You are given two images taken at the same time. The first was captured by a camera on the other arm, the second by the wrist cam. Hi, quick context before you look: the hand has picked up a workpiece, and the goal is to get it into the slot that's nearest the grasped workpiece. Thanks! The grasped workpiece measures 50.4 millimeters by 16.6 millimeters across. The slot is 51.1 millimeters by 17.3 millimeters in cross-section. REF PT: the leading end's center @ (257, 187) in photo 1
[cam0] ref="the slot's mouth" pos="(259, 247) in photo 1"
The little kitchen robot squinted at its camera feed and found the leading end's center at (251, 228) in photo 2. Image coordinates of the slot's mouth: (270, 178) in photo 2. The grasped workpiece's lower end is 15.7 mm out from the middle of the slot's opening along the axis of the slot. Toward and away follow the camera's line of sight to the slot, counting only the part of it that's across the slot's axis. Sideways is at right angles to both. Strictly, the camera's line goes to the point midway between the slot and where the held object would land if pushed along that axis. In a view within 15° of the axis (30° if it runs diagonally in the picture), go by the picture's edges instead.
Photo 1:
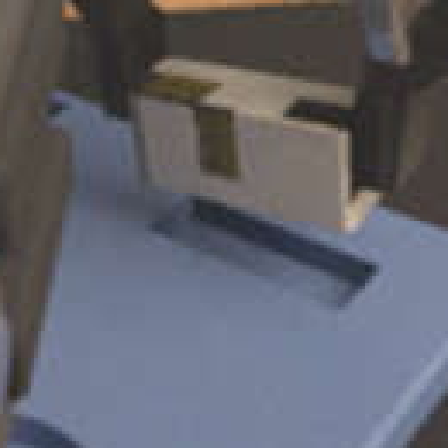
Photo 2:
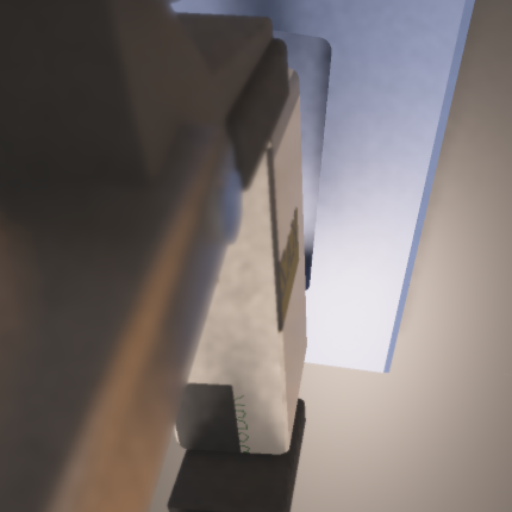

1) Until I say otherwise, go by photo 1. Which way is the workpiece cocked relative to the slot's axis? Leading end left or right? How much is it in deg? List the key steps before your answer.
Leading end at (257, 187)
20 mm back along its center line: (249, 103)
If it were straight, that would be at (254, 106)
The difference has a component of 4.4 px left
At about 4.94 px/mm, that's 4.4 / 4.94 = 0.9 mm
Its tail end leans asin(0.9 / 20) = 3° that way, so its leading end points right
So: right, 3 deg
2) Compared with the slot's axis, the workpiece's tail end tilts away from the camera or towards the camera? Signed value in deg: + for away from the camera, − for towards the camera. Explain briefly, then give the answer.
Leading end at (257, 187)
20 mm back along its center line: (249, 103)
If it were straight, that would be at (254, 106)
The difference has a component of 2.5 px away from the camera
At about 2.5 px/mm, that's 2.5 / 2.5 = 1.0 mm
Its tail end leans asin(1.0 / 20) = 3° that way, so its leading end points towards the camera
So: 3
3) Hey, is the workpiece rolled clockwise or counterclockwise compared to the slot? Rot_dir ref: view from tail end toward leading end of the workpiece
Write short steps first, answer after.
Across its leading end, its midline runs from (160, 164) to (365, 213)
Matched to the slot, that would run from (166, 159) to (359, 219)
So it's rolled about 6° counterclockwise
So: counterclockwise
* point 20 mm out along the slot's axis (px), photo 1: (256, 170)
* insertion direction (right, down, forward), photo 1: [0.06, 0.88, 0.47]
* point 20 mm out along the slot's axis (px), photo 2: (245, 244)
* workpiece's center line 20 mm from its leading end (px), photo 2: (220, 308)
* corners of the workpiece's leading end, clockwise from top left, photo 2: (178, 65), (295, 70), (304, 348), (218, 344)
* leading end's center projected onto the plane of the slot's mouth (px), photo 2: (270, 177)
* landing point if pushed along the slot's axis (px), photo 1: (259, 247)
